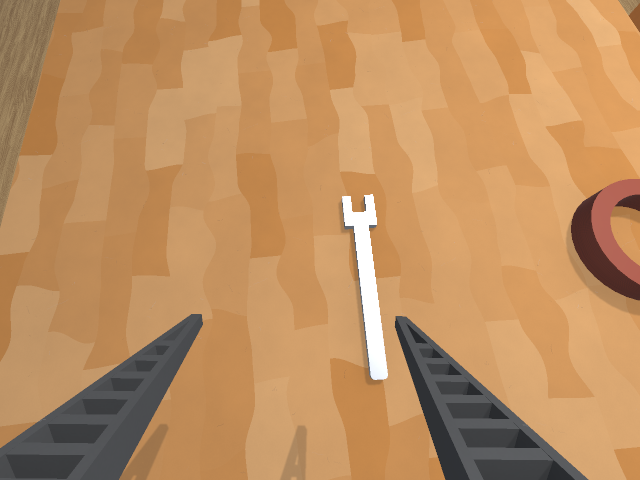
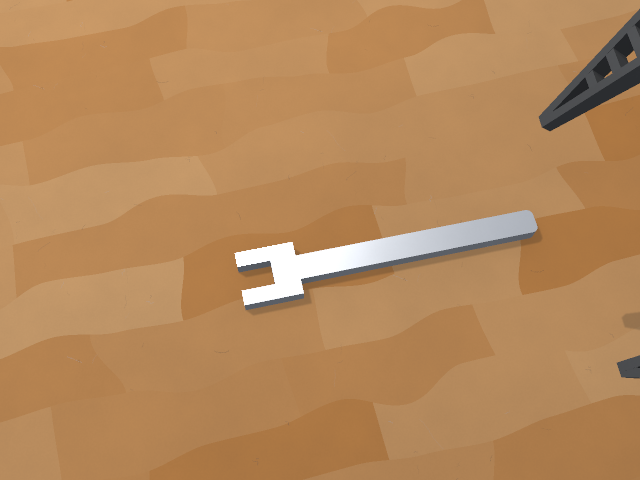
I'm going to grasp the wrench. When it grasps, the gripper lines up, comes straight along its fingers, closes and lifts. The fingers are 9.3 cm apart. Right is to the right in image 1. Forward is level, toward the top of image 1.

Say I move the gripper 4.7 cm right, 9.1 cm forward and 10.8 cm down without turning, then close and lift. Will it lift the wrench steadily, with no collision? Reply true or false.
false

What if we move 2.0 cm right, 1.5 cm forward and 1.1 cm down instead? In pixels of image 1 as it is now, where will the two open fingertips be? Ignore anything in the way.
(251, 293) and (426, 295)

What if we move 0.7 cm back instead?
(200, 333) and (396, 335)

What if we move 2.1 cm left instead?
(157, 319) and (350, 321)

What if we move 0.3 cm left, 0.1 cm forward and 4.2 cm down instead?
(221, 326) and (374, 328)

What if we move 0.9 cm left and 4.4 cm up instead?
(134, 303) and (398, 306)

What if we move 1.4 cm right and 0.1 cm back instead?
(230, 321) and (423, 323)

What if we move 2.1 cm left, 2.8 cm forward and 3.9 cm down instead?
(195, 282) and (343, 283)

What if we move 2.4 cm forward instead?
(208, 271) and (391, 273)
